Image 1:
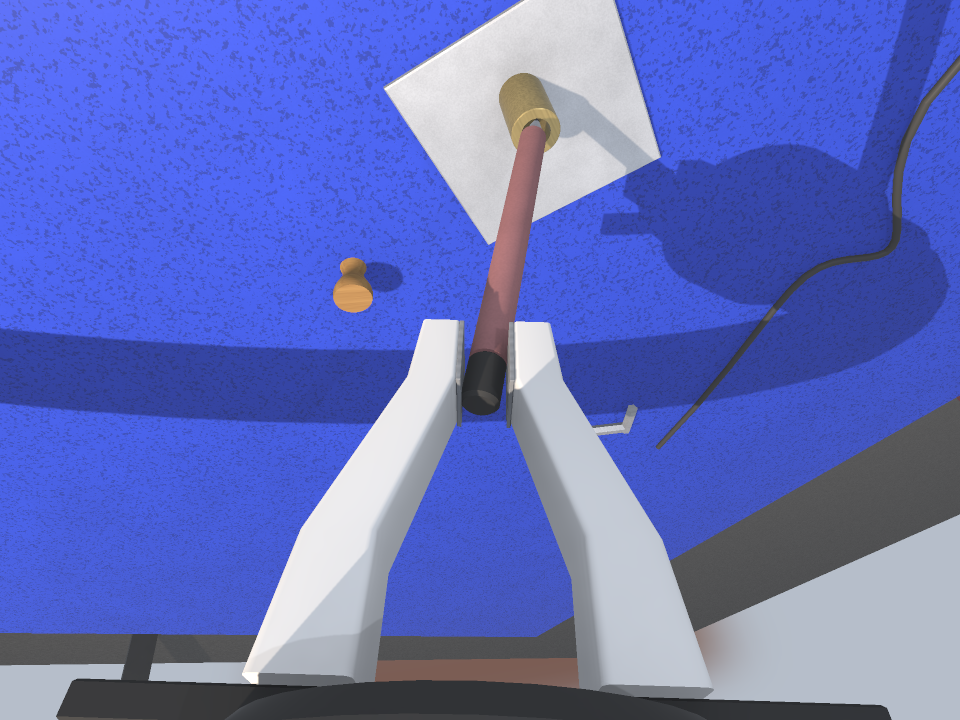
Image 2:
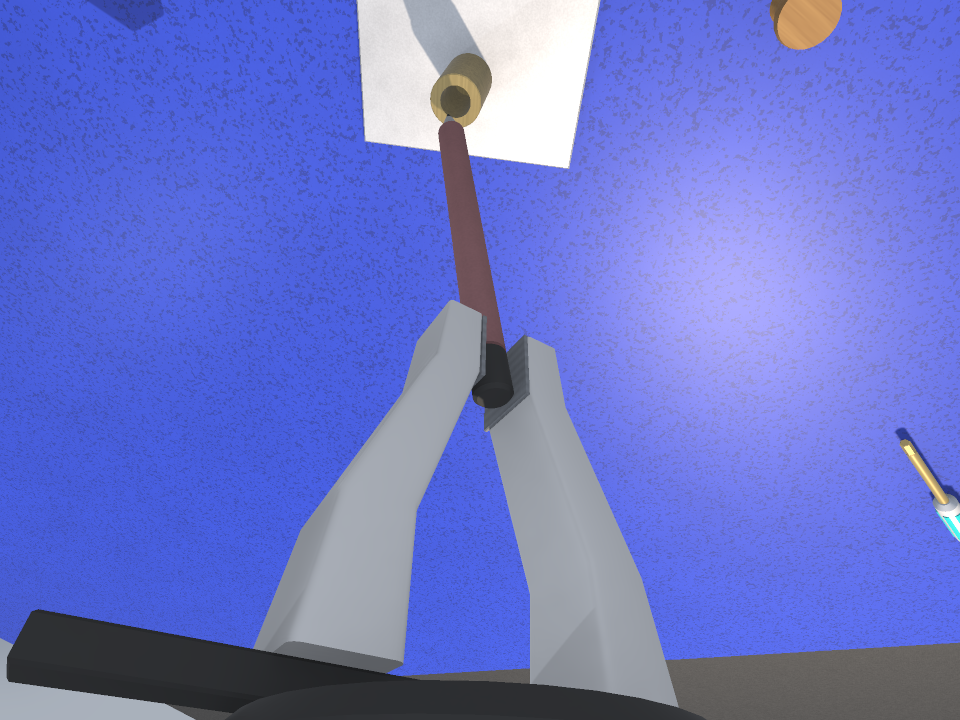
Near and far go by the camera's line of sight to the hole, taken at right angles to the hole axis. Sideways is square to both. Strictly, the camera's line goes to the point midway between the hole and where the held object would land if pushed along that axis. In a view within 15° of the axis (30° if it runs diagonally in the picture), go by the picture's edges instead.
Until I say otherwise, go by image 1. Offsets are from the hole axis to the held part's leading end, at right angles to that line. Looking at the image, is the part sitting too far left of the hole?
No
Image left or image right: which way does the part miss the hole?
Image right
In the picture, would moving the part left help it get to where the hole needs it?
Yes
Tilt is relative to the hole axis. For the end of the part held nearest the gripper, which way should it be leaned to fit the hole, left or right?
right
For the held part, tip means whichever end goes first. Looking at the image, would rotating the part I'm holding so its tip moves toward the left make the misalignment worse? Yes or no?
No
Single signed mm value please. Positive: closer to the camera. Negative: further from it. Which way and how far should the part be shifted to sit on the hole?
-5.6
